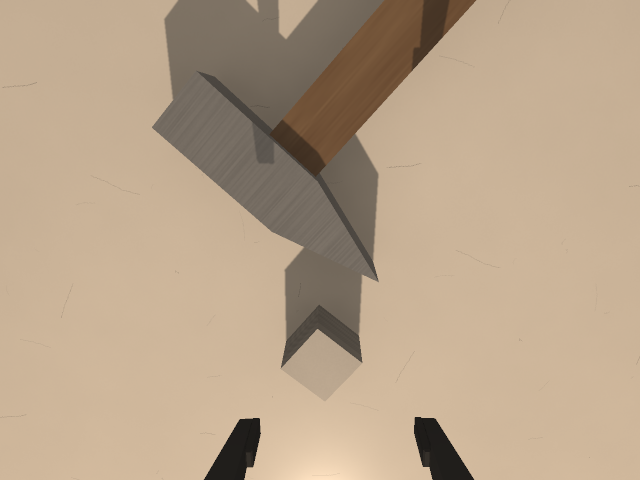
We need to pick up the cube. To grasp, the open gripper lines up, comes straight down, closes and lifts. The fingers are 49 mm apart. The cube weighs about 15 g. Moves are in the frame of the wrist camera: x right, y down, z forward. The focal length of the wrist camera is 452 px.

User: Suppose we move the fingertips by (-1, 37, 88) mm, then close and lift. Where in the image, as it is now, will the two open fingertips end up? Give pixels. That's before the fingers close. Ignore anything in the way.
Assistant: (280, 426) and (375, 426)

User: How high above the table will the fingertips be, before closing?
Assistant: 5 mm

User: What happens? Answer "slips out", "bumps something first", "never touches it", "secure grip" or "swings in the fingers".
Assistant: never touches it

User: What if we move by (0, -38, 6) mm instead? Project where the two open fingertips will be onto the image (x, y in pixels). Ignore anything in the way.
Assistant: (262, 305) and (410, 304)

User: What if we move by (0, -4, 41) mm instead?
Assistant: (273, 373) and (393, 373)

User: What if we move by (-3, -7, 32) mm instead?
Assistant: (263, 373) and (388, 372)

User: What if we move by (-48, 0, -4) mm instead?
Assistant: (106, 430) and (262, 429)
